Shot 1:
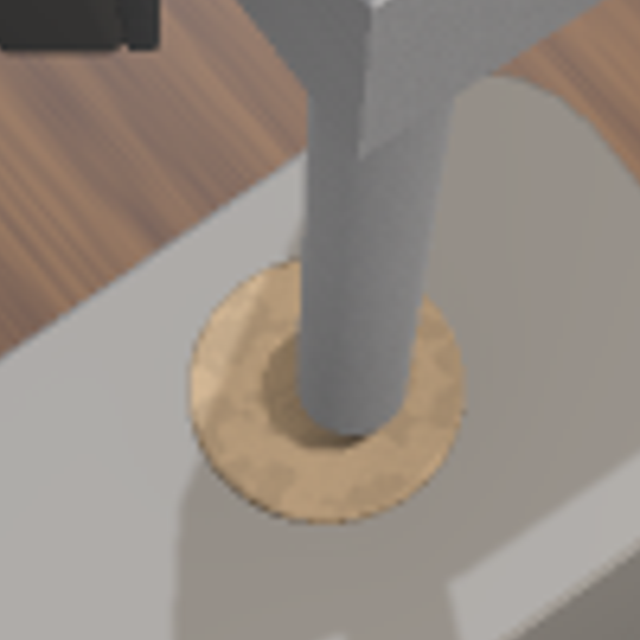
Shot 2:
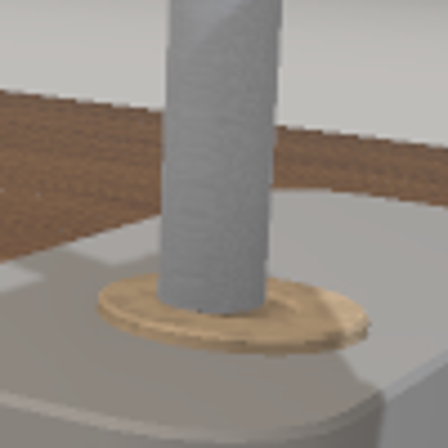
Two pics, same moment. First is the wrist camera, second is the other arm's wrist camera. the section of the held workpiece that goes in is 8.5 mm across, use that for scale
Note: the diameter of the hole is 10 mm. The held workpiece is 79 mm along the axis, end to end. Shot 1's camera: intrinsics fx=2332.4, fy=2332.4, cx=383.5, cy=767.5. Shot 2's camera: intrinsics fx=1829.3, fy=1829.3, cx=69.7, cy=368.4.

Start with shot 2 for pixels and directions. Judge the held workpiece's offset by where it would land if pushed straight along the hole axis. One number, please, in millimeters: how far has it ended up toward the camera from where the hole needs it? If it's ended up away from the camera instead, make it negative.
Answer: +1.0 mm
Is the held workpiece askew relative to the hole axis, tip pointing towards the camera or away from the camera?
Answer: Away
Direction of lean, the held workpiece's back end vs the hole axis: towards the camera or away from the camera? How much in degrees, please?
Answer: Towards, 3°
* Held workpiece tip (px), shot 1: [351, 383]
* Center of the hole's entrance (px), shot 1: [325, 384]
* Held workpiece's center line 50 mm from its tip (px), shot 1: [385, 60]
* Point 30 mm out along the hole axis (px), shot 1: [311, 229]
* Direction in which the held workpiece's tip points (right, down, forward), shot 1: [-0.05, 0.20, 0.98]
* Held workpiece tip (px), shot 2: [211, 297]
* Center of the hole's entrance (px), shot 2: [233, 301]
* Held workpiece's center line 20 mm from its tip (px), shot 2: [223, 43]
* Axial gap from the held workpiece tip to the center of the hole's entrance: 0.4 mm
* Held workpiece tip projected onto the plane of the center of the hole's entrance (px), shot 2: [210, 302]
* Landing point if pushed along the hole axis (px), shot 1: [352, 384]
